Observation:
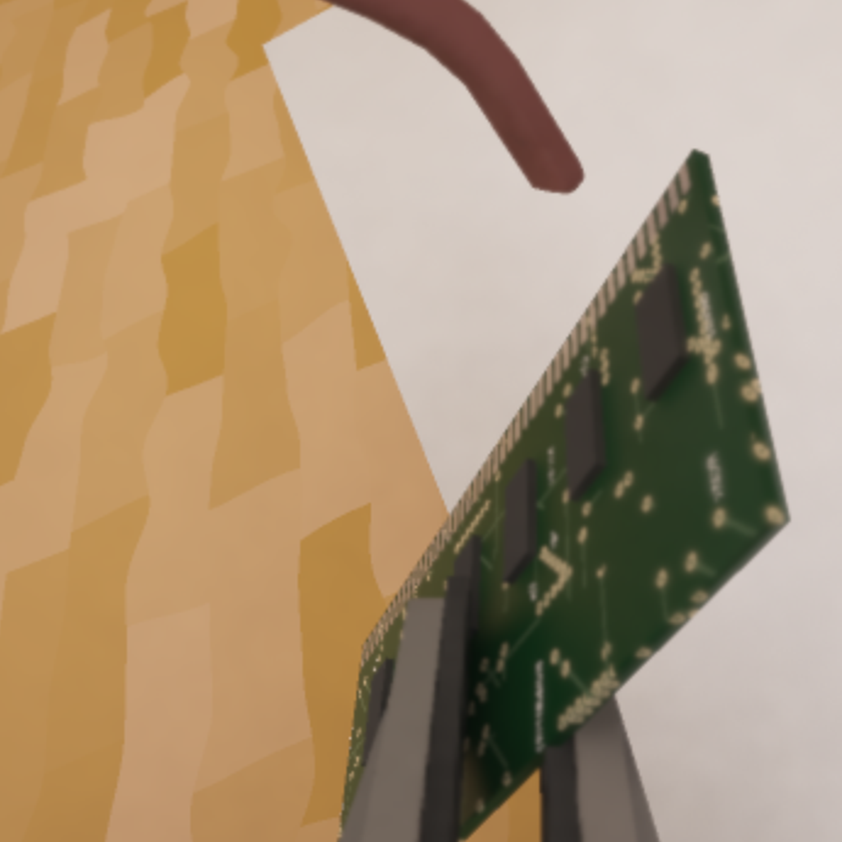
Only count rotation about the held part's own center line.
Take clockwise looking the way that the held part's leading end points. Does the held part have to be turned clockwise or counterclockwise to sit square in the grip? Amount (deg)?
Counterclockwise, 22 degrees
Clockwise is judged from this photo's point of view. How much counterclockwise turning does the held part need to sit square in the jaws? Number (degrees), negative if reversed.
22
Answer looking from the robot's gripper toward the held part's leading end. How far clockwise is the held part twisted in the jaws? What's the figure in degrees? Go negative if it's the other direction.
22
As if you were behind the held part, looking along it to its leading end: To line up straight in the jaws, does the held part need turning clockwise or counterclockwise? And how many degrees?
Counterclockwise, 22 degrees
